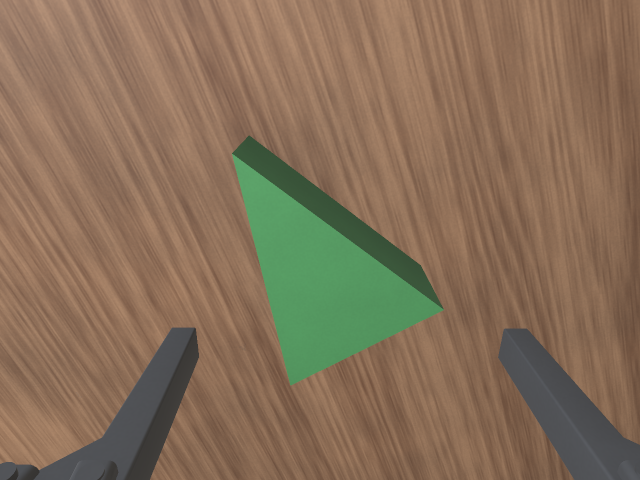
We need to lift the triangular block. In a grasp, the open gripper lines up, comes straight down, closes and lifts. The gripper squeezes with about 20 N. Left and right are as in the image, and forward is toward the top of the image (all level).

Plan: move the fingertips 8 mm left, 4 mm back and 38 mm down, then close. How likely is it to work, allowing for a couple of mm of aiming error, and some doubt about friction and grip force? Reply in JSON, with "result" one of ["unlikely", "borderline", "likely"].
{"result": "borderline"}
